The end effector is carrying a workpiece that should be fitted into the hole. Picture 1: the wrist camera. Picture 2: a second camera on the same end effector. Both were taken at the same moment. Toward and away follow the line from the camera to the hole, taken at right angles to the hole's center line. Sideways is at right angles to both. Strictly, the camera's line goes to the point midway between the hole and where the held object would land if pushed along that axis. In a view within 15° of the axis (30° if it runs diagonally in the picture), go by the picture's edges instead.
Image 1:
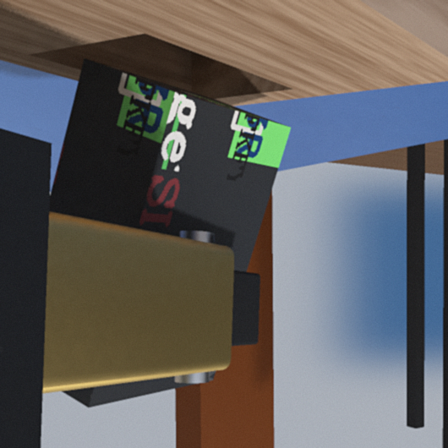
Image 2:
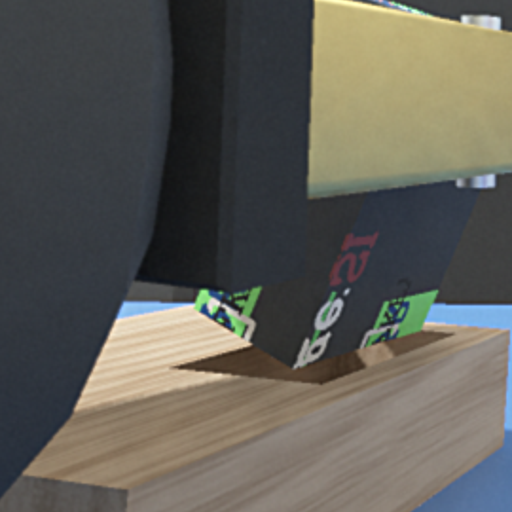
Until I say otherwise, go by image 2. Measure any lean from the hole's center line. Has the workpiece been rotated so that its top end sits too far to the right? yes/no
yes

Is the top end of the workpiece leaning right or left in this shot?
Right.

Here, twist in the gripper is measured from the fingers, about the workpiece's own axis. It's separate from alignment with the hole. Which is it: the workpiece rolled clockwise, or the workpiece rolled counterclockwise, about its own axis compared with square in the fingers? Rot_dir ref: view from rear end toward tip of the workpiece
counterclockwise

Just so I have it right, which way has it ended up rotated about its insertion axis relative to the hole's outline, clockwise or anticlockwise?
Clockwise

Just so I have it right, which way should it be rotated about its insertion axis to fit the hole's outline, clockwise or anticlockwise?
Anticlockwise

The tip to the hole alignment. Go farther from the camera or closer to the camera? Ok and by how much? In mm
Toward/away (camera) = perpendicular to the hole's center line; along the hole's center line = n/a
3.7 mm closer

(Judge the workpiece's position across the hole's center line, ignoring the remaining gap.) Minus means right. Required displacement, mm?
-2.1 mm

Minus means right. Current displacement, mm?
2.1 mm

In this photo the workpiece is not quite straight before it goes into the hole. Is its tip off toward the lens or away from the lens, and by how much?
Away from the lens, 13°
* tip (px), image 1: [196, 95]
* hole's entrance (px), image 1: [172, 73]
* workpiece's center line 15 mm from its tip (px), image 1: [173, 176]
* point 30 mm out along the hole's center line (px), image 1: [174, 241]
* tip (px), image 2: [317, 320]
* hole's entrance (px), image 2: [329, 348]
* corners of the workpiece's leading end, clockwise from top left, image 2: [193, 308], [336, 283], [421, 330], [292, 369]
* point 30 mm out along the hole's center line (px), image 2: [343, 166]
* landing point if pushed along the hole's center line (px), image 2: [315, 344]
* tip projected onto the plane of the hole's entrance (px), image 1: [196, 73]
